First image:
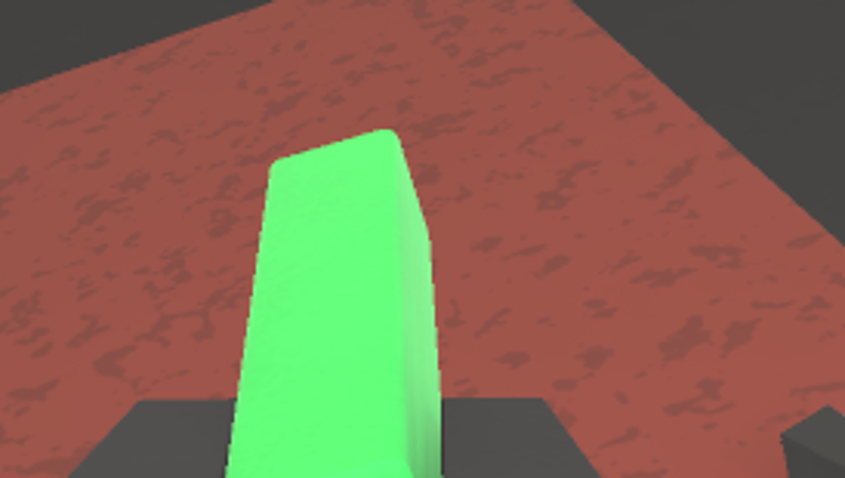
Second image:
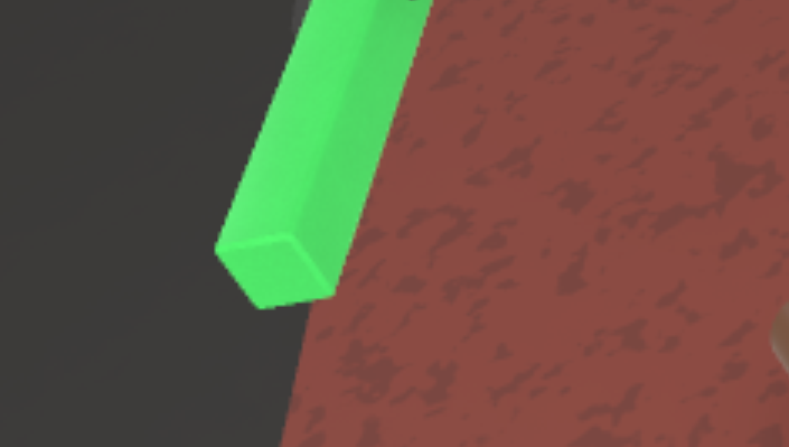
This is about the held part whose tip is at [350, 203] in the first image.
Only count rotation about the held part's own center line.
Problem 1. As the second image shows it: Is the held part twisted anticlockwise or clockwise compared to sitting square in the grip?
Clockwise
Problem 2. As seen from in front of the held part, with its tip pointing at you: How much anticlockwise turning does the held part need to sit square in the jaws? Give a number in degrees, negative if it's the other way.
+16
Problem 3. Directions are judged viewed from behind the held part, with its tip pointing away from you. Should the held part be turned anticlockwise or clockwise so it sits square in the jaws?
Clockwise
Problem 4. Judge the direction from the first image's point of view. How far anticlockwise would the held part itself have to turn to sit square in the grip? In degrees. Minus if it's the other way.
-16
